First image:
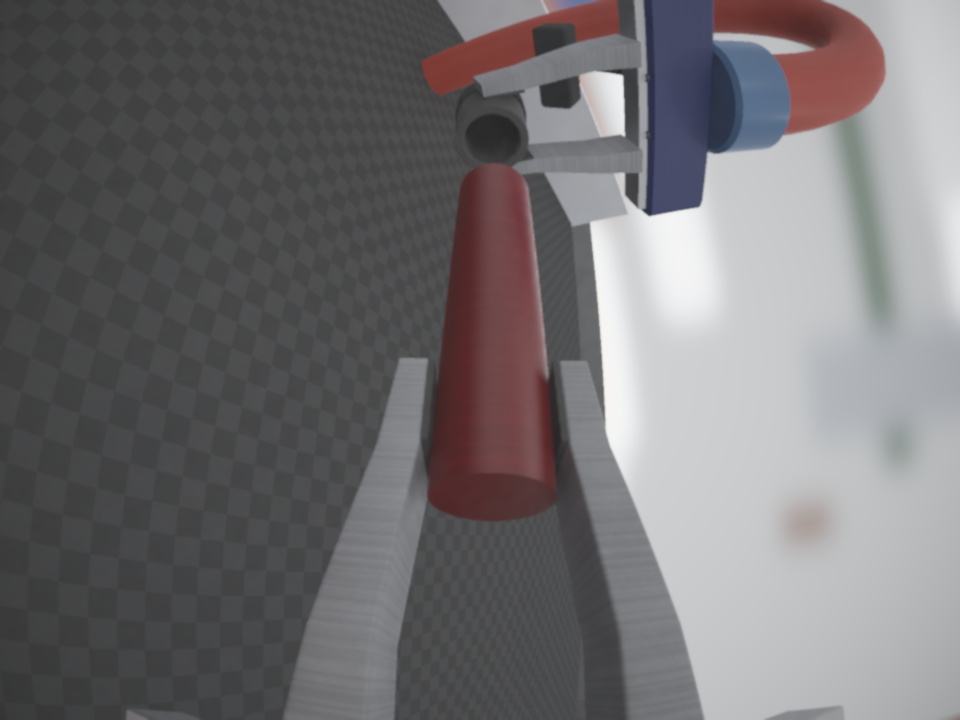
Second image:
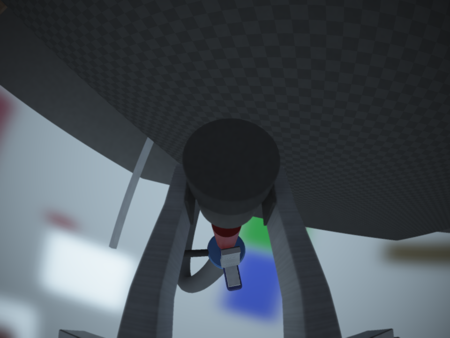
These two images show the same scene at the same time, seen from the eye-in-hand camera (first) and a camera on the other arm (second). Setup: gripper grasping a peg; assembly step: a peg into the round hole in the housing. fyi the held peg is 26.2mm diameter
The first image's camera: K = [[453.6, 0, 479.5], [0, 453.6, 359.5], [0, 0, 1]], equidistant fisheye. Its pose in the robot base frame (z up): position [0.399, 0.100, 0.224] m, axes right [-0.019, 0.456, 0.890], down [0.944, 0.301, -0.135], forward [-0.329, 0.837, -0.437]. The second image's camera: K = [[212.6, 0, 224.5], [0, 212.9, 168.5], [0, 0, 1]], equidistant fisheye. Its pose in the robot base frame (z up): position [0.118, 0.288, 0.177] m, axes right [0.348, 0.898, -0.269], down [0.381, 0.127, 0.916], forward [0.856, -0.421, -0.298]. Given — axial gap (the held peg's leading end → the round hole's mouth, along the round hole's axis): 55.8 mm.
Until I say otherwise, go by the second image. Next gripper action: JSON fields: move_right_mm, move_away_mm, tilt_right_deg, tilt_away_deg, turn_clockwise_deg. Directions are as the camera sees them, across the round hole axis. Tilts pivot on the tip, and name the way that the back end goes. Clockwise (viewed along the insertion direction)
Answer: {"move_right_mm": -0.2, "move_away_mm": -0.1, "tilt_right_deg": -1, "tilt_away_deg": -1, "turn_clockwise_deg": 0}
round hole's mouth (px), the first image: [491, 140]
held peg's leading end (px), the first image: [493, 193]
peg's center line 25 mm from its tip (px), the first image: [493, 229]
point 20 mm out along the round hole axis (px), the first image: [492, 156]
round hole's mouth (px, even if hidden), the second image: [228, 199]
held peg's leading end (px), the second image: [226, 222]
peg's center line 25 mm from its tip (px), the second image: [226, 227]
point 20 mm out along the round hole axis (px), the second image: [227, 209]
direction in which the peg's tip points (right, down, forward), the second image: [0.00, -0.46, -0.89]
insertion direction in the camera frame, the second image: [0.01, -0.48, -0.88]
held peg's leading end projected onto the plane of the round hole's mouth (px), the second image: [228, 199]
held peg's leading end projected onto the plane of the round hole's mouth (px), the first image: [491, 140]

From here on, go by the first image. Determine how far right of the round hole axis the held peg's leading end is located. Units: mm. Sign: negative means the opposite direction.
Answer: 0.0
